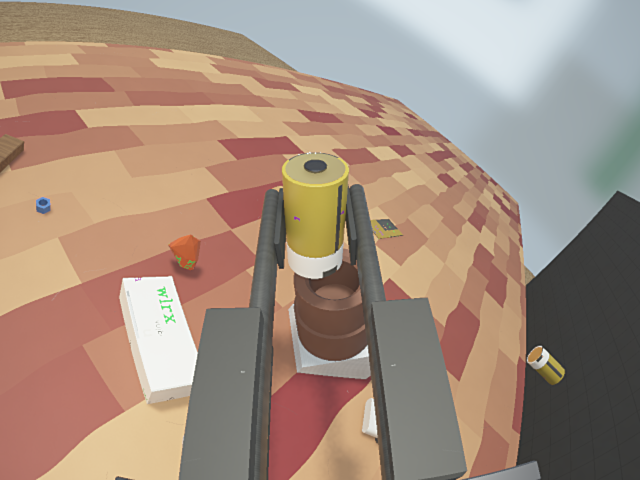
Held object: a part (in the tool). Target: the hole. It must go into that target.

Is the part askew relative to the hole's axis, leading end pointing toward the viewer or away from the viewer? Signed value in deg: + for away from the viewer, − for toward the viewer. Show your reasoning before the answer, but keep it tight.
Leading end at (314, 258)
50 mm back along its center line: (315, 167)
If it were straight, that would be at (309, 168)
The difference has a component of 0.8 px away from the viewer
At about 1.34 px/mm, that's 0.8 / 1.34 = 0.6 mm
Its rear end leans asin(0.6 / 50) = 1° that way, so its leading end points toward the viewer
Final answer: -1
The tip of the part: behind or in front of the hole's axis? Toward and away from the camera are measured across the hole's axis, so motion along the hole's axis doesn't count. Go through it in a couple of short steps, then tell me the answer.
Leading end at (314, 258), hole at (334, 276)
Gap along the axis ≈ 16.5 mm
Pushed straight in, it lands at (316, 280)
Its miss has a component of 4.0 px toward the viewer
Scale that way ≈ 1.48 px/mm
Offset = 4.0 / 1.48 = 2.7 mm
Final answer: In front
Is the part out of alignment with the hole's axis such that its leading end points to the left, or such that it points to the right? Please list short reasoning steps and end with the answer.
Leading end at (314, 258)
50 mm back along its center line: (315, 167)
If it were straight, that would be at (309, 168)
The difference has a component of 6.2 px to the right
At about 2.59 px/mm, that's 6.2 / 2.59 = 2.4 mm
Its rear end leans asin(2.4 / 50) = 3° that way, so its leading end points to the left
Final answer: Left
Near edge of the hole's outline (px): (335, 296)
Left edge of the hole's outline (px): (308, 277)
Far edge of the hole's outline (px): (333, 257)
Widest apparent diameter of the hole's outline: 52 px
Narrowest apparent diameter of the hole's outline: 39 px
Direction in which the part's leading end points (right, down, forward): [-0.01, 0.74, 0.68]
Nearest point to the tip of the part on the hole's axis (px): (334, 253)
